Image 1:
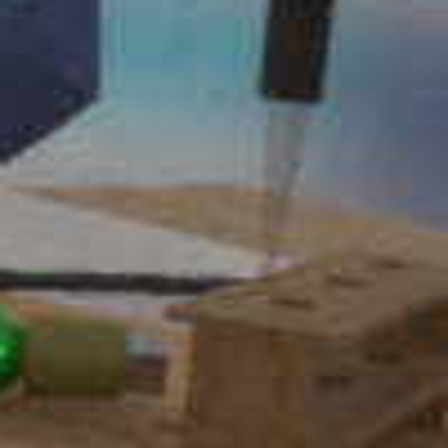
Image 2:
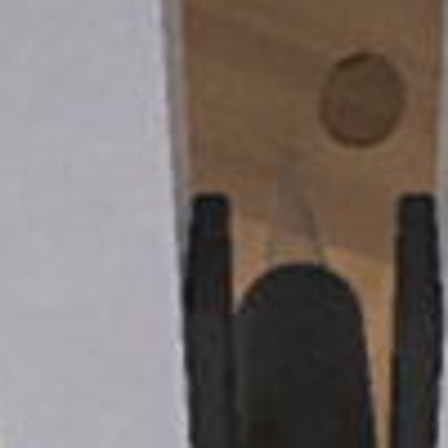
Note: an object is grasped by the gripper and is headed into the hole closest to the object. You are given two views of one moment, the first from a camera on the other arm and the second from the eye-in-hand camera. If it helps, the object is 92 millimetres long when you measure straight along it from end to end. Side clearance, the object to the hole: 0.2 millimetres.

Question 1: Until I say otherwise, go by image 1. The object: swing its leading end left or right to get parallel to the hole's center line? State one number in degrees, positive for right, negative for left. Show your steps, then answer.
Leading end at (264, 291)
30 mm back along its center line: (290, 90)
If it were straight, that would be at (284, 89)
The difference has a component of 6.1 px right
At about 6.68 px/mm, that's 6.1 / 6.68 = 0.9 mm
Its rear end leans asin(0.9 / 30) = 2° that way, so its leading end points left
Answer: 2
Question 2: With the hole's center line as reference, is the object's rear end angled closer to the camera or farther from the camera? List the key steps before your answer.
If it were straight, the object would be seen about 80° from end-on
It's seen about 84° from end-on
Its rear end leans 84 - 80 = 4° farther from the camera, so its leading end points closer to the camera
Answer: farther
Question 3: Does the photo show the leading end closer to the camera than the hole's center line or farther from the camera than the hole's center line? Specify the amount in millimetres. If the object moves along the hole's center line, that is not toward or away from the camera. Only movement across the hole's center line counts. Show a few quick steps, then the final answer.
Image 1: leading end at (264, 291), hole at (292, 302)
Image 2: leading end at (287, 158), hole at (362, 101)
Let g be the gap along the axis, d the offset away from image 1's camera, and s the offset to the right in image 1
s ≈ -4.2 mm
In image 1 it looks 1.3 mm out along the axis: 0.98 g + 0.17 d = 1.3
In image 2 it looks -7.4 mm across the axis (right is positive): -0.96 d + 0.29 s = -7.4
Solving: g = 0.2 mm, d = 6.4 mm
Answer: 6.4 mm farther
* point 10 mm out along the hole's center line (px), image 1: (298, 234)
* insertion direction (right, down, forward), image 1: [-0.10, 0.99, -0.03]
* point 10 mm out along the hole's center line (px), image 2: (377, 158)
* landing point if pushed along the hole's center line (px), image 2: (287, 157)
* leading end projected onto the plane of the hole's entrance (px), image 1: (264, 292)
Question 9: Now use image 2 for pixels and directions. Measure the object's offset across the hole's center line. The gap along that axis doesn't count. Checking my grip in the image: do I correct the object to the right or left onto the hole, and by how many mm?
Right, 7.3 mm
